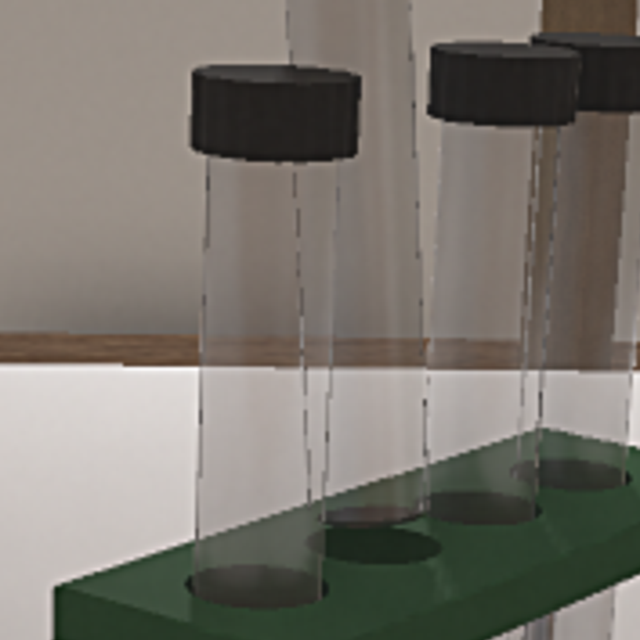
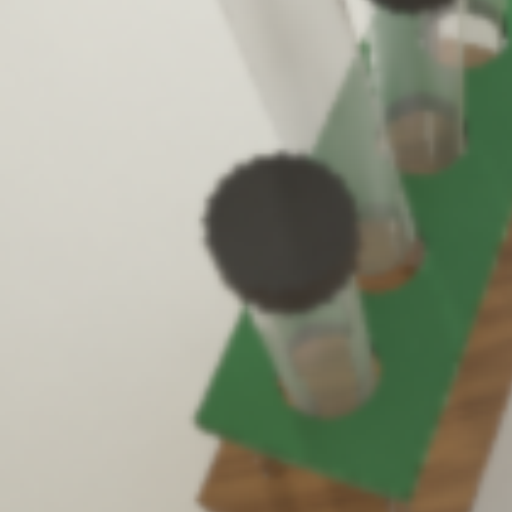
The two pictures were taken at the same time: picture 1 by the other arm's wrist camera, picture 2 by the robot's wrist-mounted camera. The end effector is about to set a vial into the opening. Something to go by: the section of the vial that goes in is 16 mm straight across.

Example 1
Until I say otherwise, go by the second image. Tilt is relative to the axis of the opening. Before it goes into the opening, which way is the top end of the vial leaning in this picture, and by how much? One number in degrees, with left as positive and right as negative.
6°

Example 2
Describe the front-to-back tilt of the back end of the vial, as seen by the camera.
Leaning away from the camera

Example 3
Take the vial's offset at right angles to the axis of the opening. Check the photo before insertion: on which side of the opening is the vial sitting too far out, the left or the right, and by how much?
The left, 1 mm

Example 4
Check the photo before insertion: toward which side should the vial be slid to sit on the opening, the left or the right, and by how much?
The right, 1 mm

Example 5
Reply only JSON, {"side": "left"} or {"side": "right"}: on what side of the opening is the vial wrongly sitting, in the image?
{"side": "left"}
